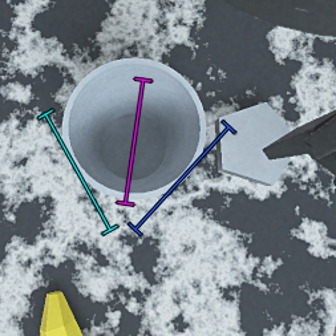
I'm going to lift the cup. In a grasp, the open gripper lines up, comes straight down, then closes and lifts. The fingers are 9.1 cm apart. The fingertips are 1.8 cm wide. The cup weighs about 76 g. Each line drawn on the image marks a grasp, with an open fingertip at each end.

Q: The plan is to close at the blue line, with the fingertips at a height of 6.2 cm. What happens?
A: A finger catches its edge, and pushes it aside.
